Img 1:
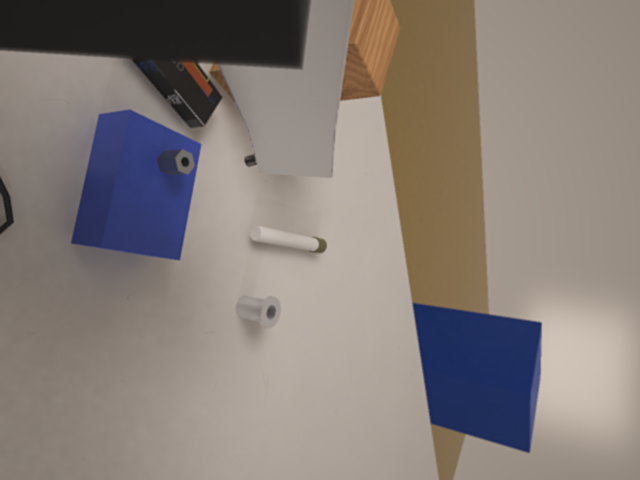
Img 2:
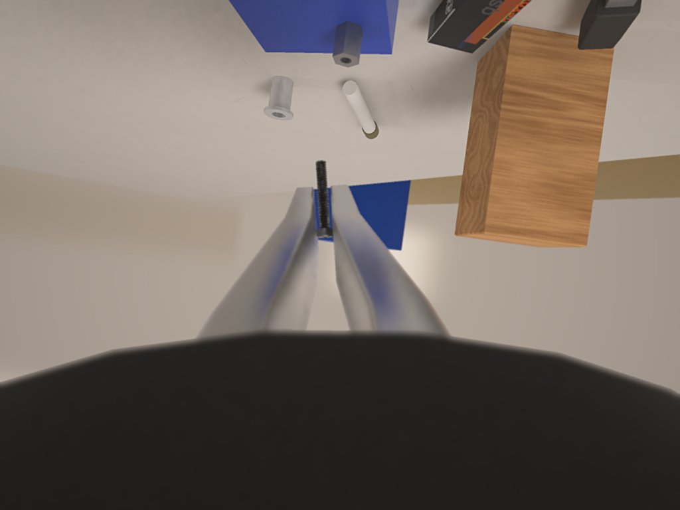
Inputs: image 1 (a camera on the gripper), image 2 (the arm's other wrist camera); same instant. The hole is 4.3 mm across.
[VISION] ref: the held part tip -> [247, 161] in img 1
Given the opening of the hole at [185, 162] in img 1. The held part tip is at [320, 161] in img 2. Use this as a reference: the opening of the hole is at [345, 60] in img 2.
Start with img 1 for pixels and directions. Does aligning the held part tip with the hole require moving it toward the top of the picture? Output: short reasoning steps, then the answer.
Tip at [247, 161], hole at [185, 162]
Gap along the axis ≈ 39.0 mm
Pushed straight in, it lands at [173, 164]
Its miss has a component of 1.9 px toward the bottom of the picture
Scale that way ≈ 2.51 px/mm
Offset = 1.9 / 2.51 = 0.8 mm
So: yes

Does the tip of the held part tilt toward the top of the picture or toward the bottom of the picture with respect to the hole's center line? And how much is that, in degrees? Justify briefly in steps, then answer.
Tip at [247, 161]
10 mm back along its center line: [270, 155]
If it were straight, that would be at [269, 160]
The difference has a component of 5.3 px toward the top of the picture
At about 3.0 px/mm, that's 5.3 / 3.0 = 1.8 mm
Its rear end leans asin(1.8 / 10) = 10° that way, so its tip points toward the bottom of the picture
So: down, 10°

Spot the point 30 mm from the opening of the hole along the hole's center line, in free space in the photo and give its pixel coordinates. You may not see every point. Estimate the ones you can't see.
[240, 159]

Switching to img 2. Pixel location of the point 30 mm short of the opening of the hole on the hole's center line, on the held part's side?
[335, 141]

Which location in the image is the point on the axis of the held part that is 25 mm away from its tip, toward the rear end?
[325, 231]

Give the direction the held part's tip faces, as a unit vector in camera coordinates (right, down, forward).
[-0.06, -1.00, 0.02]

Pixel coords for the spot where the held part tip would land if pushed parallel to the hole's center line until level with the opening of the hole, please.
[335, 52]

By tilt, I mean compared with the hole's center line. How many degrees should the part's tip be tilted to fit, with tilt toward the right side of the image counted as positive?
11°

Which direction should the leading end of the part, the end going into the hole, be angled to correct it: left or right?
right

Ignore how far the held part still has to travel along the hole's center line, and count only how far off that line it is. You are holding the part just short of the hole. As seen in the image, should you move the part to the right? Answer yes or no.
Yes

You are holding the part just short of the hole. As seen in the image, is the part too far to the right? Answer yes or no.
No
